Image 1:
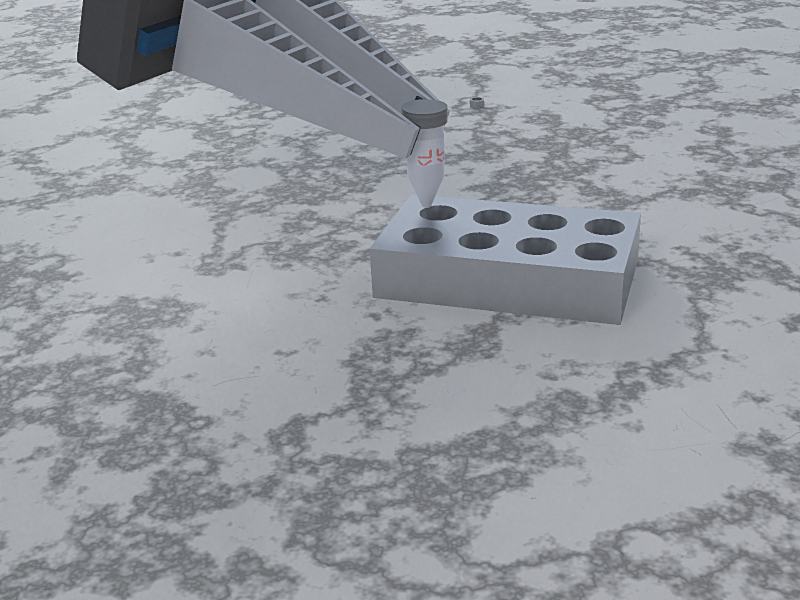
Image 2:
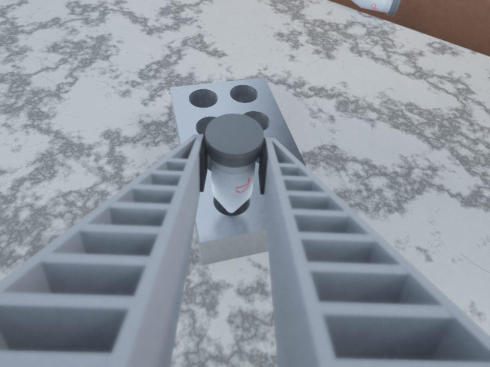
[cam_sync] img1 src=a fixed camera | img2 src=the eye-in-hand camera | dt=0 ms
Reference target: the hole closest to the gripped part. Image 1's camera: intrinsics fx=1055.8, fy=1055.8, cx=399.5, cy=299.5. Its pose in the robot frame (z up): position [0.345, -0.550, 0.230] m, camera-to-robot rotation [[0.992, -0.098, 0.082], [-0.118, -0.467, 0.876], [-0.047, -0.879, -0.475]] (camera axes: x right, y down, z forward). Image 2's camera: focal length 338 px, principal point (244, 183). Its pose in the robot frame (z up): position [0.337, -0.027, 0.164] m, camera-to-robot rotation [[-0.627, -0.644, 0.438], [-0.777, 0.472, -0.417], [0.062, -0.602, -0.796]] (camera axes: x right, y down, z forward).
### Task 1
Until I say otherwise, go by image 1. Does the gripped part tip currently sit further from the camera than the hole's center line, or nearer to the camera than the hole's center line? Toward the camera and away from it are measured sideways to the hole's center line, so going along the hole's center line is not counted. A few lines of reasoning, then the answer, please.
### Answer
Image 1: leading end at (426, 206), hole at (438, 212)
Image 2: leading end at (231, 208), hole at (231, 200)
Let g be the gap along the axis, d the offset away from image 1's camera, and s the offset to the right in image 1
s ≈ -5.5 mm
In image 1 it looks 3.5 mm out along the axis: 0.92 g + 0.4 d = 3.5
In image 2 it looks 0.0 mm across the axis (right is positive): -0.84 d - 0.54 s = 0.0
Solving: g = 2.3 mm, d = 3.5 mm
=> Further

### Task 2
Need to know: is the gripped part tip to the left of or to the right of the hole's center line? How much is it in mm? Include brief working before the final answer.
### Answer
Leading end at (426, 206), hole at (438, 212)
Gap along the axis ≈ 2.2 mm
Pushed straight in, it lands at (426, 210)
Its miss has a component of 11.5 px to the left
Scale that way ≈ 2.07 px/mm
Offset = 11.5 / 2.07 = 5.6 mm
=> Left, 5.6 mm

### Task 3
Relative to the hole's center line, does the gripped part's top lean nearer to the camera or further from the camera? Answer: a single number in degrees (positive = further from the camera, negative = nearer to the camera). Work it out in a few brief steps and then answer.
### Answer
Leading end at (426, 206)
30 mm back along its center line: (425, 147)
If it were straight, that would be at (424, 147)
The difference has a component of 0.1 px nearer to the camera
At about 0.74 px/mm, that's 0.1 / 0.74 = 0.1 mm
Its top leans asin(0.1 / 30) = 0° that way
=> 0

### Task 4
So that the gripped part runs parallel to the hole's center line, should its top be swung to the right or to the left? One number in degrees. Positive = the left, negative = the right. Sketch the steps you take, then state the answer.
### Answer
Leading end at (426, 206)
30 mm back along its center line: (425, 147)
If it were straight, that would be at (424, 147)
The difference has a component of 1.0 px to the right
At about 2.13 px/mm, that's 1.0 / 2.13 = 0.5 mm
Its top leans asin(0.5 / 30) = 1° that way, so its leading end points to the left
=> 1
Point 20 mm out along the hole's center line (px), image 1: (437, 173)
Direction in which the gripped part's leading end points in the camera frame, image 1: [0.03, 0.88, 0.48]
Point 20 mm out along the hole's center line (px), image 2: (233, 175)
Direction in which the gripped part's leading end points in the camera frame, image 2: [-0.06, 0.61, 0.79]
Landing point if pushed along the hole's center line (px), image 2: (231, 211)

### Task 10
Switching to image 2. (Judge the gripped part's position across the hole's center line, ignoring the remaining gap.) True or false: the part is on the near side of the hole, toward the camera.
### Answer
True

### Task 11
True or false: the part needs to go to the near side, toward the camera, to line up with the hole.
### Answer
False
